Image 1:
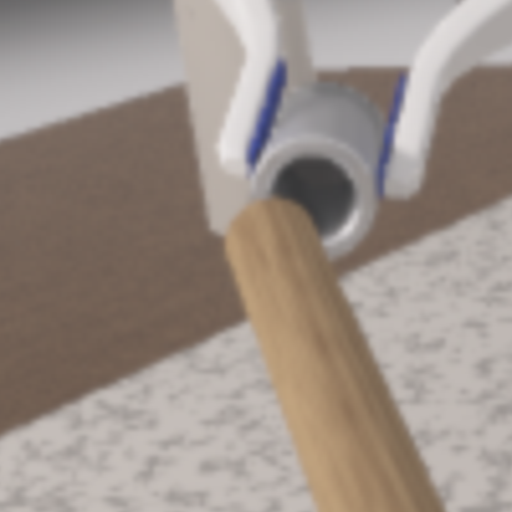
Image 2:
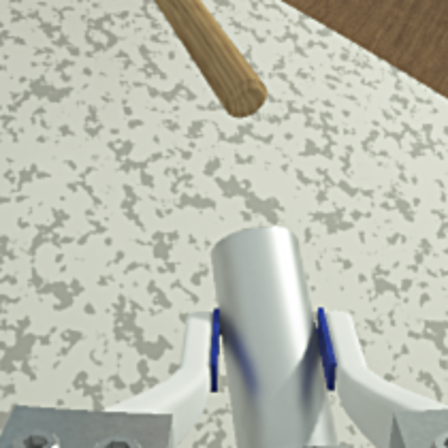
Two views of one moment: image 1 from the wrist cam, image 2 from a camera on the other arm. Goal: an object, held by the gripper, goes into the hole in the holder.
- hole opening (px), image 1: [312, 199]
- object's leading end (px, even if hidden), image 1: [268, 234]
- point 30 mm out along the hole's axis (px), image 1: [298, 257]
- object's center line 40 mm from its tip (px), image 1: [354, 448]
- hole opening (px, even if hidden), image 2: [254, 247]
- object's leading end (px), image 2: [248, 102]
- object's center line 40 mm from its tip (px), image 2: [179, 4]
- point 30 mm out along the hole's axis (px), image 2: [231, 109]
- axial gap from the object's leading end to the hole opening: 0.0297 m
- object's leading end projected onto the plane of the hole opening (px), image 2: [274, 239]
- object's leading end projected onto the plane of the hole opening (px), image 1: [286, 180]
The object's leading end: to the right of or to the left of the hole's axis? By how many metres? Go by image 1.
left, 0.0030 m
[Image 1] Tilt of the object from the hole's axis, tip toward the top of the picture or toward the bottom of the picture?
up
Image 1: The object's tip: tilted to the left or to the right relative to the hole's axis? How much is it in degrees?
left, 14°
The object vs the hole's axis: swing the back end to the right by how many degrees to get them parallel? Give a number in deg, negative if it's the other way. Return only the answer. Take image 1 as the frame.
-14
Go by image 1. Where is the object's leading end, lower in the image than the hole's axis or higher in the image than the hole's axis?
higher
